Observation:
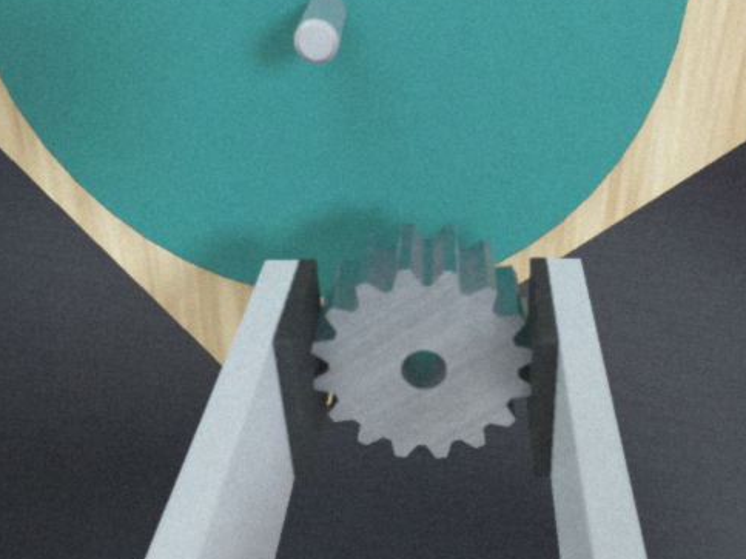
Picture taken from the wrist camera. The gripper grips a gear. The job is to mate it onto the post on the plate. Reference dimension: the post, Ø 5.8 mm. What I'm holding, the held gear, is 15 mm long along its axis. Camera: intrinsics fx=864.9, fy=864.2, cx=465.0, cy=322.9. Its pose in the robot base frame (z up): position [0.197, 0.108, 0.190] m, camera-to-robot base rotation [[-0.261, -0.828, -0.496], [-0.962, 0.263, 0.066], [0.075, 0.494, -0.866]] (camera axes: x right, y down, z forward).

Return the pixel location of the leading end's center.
x=425, y=316
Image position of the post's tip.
x=315, y=43
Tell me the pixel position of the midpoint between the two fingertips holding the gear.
x=425, y=324
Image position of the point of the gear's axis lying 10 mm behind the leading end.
x=424, y=350
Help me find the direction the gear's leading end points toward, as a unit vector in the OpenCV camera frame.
[-0.02, -0.50, 0.87]
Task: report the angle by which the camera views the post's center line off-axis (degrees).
13
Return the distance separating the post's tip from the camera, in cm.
12.2 cm
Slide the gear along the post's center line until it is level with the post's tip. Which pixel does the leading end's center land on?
x=425, y=309
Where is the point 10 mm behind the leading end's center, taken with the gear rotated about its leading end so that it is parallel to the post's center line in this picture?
x=428, y=349
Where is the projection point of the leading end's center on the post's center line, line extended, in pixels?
x=314, y=46
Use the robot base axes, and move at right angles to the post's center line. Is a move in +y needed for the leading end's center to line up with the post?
yes
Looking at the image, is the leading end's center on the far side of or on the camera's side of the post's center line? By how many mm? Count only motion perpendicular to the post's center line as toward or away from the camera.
39.5 mm to the far side
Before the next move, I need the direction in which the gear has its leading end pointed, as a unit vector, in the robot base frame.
[-0.01, -0.05, -1.00]
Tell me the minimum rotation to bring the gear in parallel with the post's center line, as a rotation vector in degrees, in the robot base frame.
[3, -1, 0]
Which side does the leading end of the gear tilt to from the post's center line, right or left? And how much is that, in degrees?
3° right
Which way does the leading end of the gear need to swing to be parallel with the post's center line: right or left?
left
